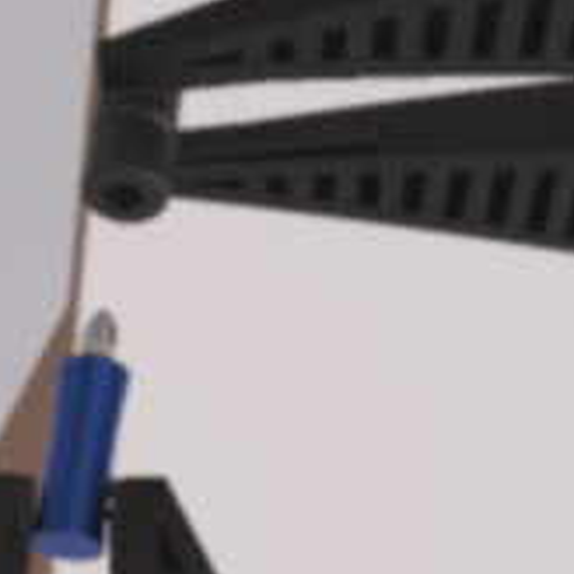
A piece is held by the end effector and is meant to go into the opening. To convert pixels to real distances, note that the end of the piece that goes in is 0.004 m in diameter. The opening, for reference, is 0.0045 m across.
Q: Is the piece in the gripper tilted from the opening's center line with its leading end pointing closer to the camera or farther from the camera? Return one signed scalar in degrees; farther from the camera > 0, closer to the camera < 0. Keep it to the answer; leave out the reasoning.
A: -6
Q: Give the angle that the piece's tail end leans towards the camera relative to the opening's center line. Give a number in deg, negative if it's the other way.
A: -6
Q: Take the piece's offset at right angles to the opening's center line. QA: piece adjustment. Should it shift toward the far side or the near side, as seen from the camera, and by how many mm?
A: Near side, 1.1 mm
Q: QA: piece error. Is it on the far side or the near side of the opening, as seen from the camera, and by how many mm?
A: Far side, 1.1 mm
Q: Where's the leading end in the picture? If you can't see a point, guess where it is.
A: [103, 313]
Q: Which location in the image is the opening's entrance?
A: [124, 197]
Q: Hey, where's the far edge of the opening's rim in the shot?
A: [122, 209]
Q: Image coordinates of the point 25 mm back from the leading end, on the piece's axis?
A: [71, 521]
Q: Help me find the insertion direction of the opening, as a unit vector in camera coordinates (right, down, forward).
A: [0.13, -0.88, 0.46]
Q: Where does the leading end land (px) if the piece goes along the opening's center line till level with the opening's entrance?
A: [121, 202]
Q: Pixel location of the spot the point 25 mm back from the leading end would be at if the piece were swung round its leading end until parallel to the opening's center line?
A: [72, 510]
